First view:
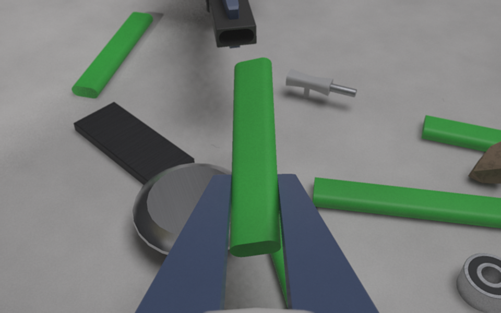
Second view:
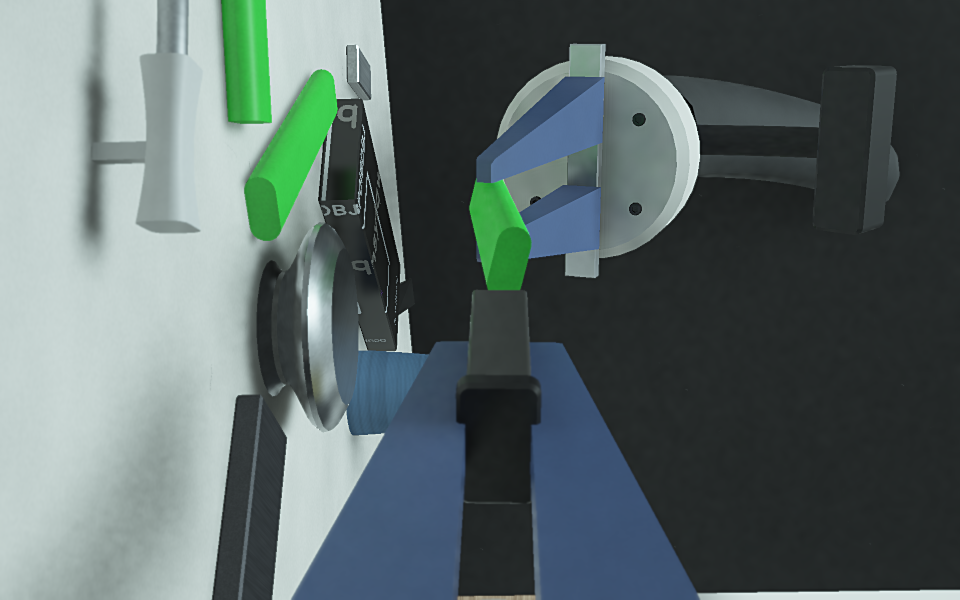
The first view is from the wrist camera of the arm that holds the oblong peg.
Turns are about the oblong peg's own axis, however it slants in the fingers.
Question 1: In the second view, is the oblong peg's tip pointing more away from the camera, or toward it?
toward
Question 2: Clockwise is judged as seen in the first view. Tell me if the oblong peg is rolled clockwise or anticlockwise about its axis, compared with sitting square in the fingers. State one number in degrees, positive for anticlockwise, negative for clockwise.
+14
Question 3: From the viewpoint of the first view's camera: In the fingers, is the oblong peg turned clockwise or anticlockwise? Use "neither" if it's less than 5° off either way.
anticlockwise
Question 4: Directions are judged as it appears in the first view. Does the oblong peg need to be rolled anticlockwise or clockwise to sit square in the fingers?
clockwise
